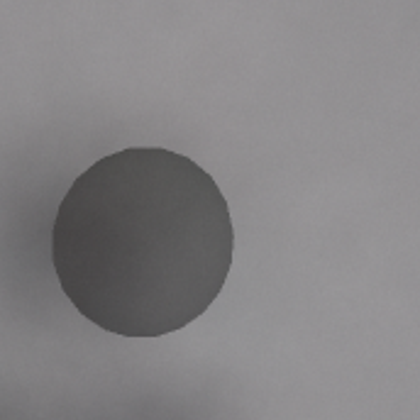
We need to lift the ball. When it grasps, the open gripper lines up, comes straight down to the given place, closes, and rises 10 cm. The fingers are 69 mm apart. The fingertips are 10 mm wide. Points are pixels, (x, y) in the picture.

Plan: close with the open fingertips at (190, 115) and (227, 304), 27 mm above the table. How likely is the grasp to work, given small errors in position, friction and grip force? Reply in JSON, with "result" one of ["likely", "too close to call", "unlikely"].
{"result": "too close to call"}
